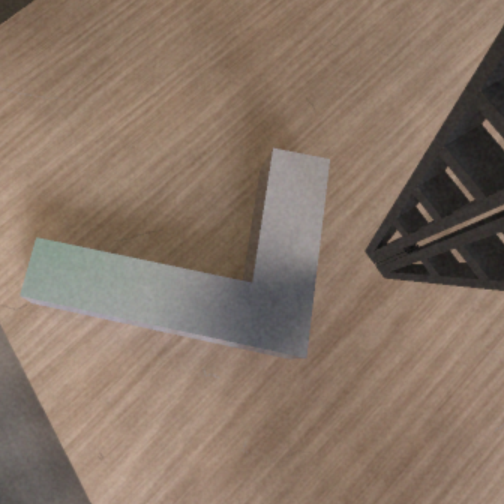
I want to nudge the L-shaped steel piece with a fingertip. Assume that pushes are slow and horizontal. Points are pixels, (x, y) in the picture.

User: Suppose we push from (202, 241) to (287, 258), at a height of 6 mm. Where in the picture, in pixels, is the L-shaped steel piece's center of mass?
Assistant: (207, 273)

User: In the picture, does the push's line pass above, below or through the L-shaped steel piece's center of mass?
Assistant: Above it

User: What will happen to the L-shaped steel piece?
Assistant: It slides, and turns clockwise by about 10° (seen from above).
